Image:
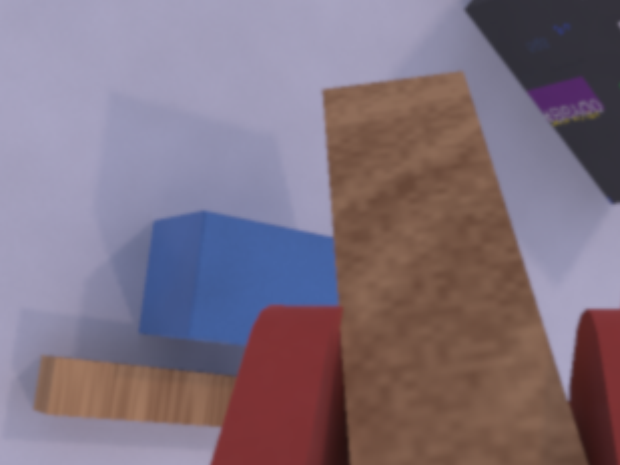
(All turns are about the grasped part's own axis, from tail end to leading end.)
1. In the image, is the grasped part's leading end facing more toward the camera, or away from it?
Away

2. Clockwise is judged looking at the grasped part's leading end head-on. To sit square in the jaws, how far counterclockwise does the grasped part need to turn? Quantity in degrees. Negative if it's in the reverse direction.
5

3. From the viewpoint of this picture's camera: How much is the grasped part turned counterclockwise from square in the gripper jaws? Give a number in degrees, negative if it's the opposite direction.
5
